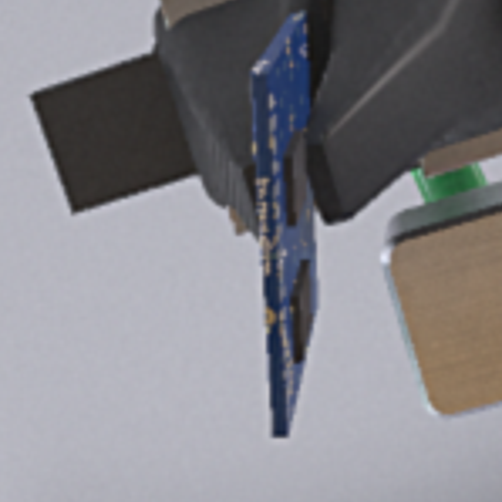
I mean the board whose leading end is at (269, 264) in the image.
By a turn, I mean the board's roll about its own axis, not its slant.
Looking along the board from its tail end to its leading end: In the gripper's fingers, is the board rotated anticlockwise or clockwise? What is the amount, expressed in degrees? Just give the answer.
14° anticlockwise
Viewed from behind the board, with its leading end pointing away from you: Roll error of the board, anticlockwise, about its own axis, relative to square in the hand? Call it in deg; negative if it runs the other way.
14
